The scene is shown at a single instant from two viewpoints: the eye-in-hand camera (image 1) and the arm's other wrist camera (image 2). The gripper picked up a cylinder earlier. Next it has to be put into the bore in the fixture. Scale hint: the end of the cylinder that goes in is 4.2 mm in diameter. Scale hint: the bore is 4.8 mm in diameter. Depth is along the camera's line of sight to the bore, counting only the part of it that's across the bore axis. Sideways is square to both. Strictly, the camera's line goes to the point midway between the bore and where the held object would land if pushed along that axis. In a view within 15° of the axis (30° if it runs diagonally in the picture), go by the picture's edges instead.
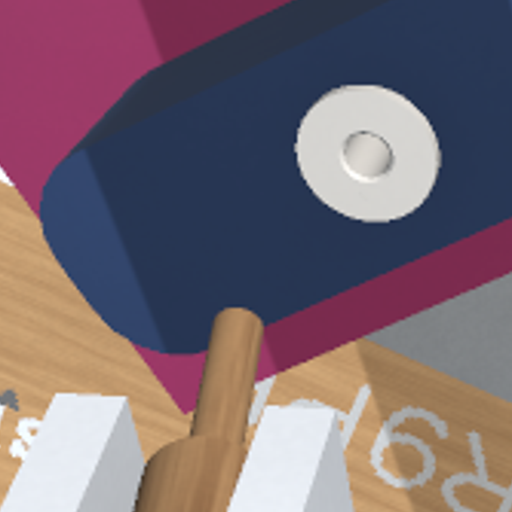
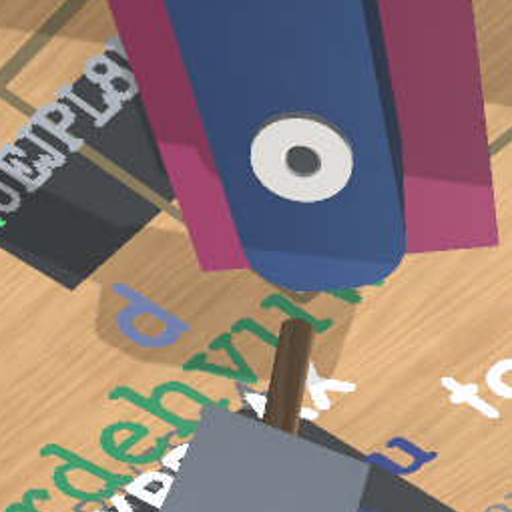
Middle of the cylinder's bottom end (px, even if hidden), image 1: (238, 325)
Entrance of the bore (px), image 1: (366, 157)
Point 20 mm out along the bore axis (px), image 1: (318, 238)
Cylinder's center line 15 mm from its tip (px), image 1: (220, 422)
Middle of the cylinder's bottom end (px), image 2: (298, 326)
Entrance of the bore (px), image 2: (301, 161)
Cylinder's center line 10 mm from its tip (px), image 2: (286, 388)
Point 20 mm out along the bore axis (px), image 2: (297, 248)
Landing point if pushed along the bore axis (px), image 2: (306, 148)
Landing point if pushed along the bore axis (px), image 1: (342, 155)
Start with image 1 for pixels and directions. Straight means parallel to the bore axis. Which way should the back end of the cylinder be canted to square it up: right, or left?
It should be canted left.
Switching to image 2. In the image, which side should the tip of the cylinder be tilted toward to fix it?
Left
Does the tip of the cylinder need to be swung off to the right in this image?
No.
